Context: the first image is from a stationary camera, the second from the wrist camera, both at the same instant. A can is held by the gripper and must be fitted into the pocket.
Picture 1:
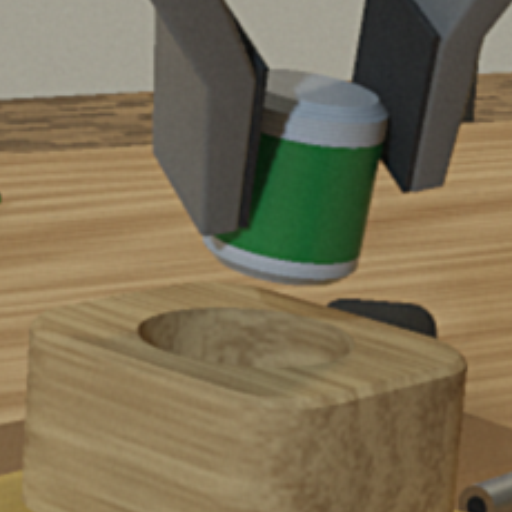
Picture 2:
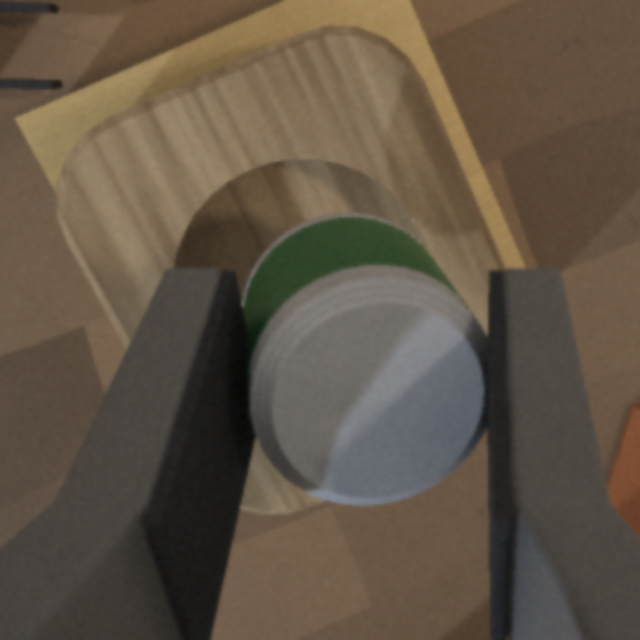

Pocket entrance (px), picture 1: x=246, y=336
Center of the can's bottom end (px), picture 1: x=278, y=263
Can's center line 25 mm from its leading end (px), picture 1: x=307, y=112
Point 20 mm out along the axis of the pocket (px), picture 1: x=254, y=213
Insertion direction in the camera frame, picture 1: [-0.06, 0.97, 0.25]
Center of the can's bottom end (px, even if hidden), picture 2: x=343, y=304
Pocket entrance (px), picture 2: x=305, y=285
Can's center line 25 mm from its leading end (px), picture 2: x=374, y=386
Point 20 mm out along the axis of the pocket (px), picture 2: x=305, y=324
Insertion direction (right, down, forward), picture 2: [-0.17, -0.19, 0.97]
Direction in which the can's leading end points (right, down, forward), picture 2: [-0.25, -0.28, 0.93]
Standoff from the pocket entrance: 11.6 mm
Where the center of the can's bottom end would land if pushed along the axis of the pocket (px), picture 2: x=339, y=283
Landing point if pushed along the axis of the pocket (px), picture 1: x=273, y=334

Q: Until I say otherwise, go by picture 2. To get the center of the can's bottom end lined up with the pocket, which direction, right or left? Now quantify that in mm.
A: Left, 4.7 mm

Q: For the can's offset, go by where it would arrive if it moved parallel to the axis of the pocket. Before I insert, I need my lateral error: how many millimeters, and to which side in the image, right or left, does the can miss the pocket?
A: 4.7 mm, right

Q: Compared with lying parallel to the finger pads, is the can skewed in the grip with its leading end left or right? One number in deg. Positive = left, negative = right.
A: 14

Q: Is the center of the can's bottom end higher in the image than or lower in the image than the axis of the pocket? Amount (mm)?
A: Higher, 0.1 mm

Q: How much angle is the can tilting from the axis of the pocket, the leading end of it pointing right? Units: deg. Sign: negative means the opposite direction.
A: -5

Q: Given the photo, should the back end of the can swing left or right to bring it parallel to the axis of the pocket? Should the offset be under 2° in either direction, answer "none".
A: Left

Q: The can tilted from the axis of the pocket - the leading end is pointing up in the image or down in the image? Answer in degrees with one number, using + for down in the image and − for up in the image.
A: -6

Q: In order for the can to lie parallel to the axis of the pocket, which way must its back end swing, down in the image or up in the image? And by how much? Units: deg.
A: Up, 6°

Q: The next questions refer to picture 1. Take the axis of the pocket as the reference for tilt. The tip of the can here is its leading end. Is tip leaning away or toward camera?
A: away

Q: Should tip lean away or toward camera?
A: toward

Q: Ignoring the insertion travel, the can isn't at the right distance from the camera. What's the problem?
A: It's too far from the camera.

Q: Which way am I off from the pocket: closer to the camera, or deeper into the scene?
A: Deeper into the scene.
